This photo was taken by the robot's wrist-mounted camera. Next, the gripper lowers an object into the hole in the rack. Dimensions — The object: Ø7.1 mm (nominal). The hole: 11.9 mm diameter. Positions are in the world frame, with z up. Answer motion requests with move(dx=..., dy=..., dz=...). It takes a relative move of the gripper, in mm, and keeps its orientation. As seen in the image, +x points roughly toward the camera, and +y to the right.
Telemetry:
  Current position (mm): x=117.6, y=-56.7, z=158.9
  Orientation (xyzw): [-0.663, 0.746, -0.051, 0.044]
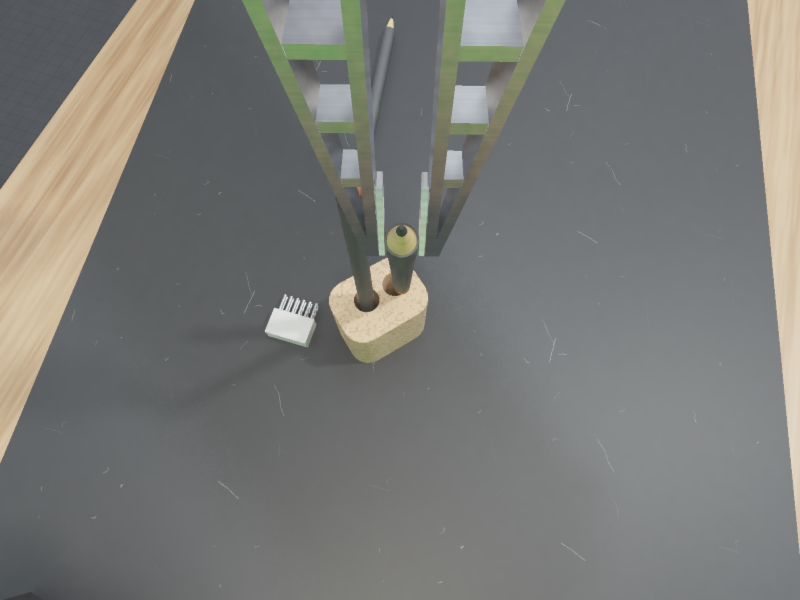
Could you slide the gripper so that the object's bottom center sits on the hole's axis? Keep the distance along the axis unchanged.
move(dx=-3.3, dy=-2.9, dz=0.0)
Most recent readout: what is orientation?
[-0.663, 0.746, -0.051, 0.044]
